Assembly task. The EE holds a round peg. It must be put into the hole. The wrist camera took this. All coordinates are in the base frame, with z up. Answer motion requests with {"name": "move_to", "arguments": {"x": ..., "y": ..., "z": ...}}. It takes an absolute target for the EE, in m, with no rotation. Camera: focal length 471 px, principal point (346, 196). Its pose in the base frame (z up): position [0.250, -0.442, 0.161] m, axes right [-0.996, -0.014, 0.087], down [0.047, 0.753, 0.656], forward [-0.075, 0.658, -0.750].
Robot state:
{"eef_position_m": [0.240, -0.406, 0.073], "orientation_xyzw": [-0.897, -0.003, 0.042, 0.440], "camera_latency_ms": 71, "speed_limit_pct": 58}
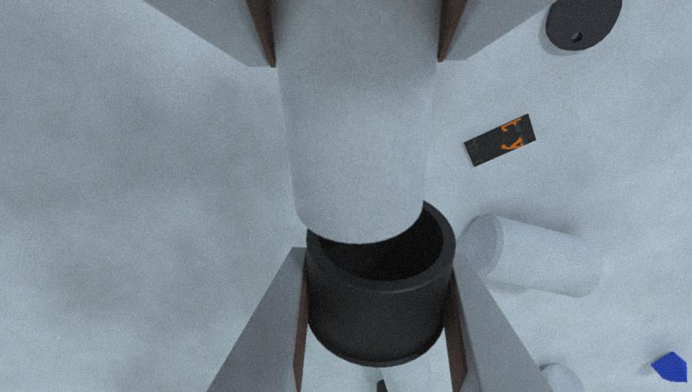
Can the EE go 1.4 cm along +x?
{"name": "move_to", "arguments": {"x": 0.254, "y": -0.406, "z": 0.073}}
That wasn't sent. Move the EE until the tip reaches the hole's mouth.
{"name": "move_to", "arguments": {"x": 0.234, "y": -0.397, "z": 0.074}}
